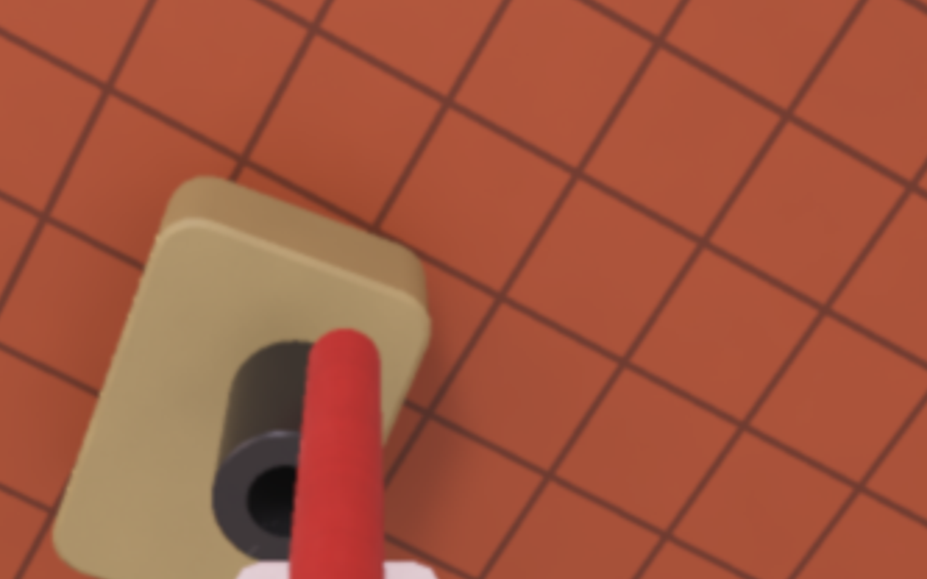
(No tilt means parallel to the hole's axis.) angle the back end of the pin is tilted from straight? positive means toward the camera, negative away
+3°
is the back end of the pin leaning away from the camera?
no
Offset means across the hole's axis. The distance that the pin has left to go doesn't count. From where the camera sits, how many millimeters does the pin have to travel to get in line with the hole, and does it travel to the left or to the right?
6.1 mm, to the left
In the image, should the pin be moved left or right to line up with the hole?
Left
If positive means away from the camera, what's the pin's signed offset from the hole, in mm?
-27.7 mm
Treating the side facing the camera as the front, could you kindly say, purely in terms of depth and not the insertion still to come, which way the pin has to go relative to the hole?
Toward the back
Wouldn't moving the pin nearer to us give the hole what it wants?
No
